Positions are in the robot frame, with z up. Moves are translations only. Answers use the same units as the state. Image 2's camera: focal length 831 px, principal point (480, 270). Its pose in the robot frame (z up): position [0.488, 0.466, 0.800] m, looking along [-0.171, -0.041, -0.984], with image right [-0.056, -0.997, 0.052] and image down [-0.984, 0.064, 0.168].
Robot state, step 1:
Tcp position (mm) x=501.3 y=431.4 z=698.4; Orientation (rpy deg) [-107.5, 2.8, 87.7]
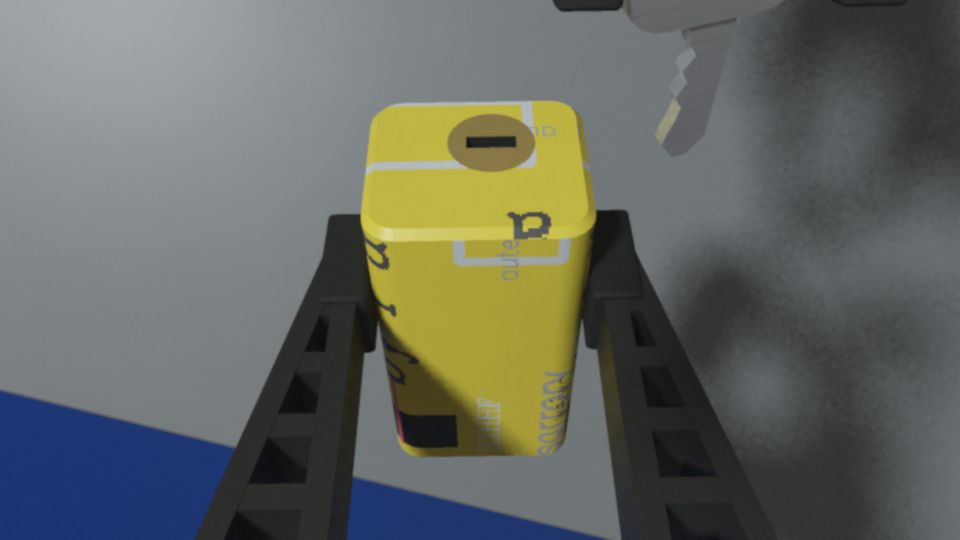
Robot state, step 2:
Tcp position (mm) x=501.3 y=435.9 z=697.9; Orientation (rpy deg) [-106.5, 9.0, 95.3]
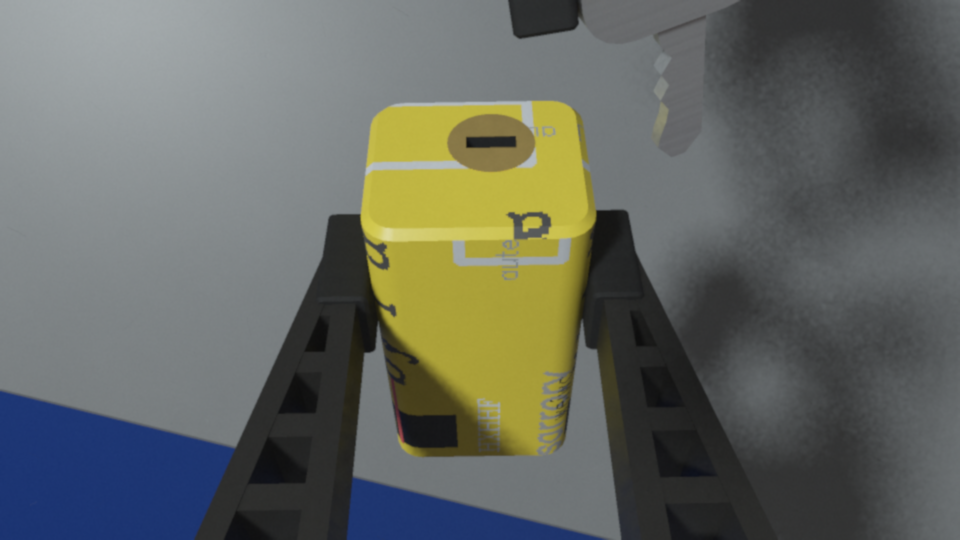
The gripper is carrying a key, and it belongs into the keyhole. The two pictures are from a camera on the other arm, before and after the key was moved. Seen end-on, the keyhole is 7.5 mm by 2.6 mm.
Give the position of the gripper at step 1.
x=501.3 y=431.4 z=698.4
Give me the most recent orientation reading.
[-106.5, 9.0, 95.3]
